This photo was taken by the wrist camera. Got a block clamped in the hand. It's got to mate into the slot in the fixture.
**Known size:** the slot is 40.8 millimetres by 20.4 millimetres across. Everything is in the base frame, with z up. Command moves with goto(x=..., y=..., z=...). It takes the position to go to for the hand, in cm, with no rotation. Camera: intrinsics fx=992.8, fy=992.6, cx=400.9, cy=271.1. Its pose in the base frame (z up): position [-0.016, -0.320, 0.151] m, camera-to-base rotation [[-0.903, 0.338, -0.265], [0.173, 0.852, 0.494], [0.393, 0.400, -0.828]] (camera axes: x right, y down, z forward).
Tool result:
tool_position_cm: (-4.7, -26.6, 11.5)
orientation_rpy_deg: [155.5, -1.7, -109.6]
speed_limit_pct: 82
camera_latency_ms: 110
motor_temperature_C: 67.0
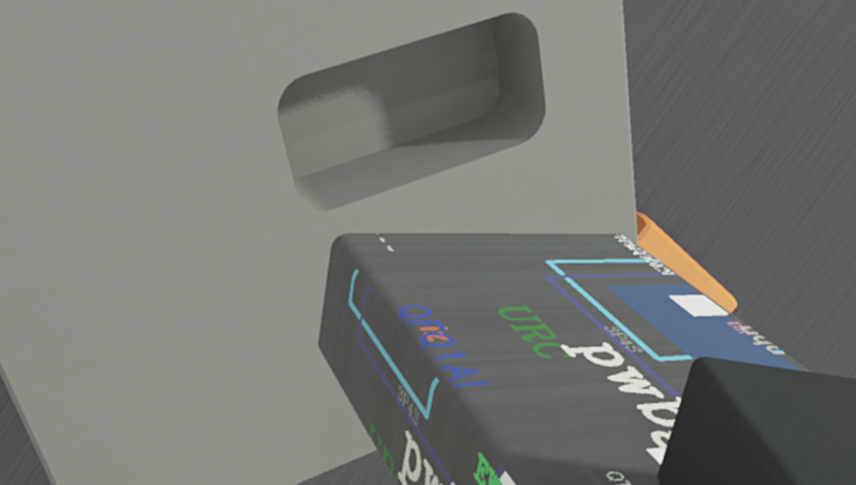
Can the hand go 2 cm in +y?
goto(x=-4.7, y=-24.6, z=11.5)

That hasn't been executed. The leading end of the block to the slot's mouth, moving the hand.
goto(x=-6.1, y=-26.8, z=7.0)
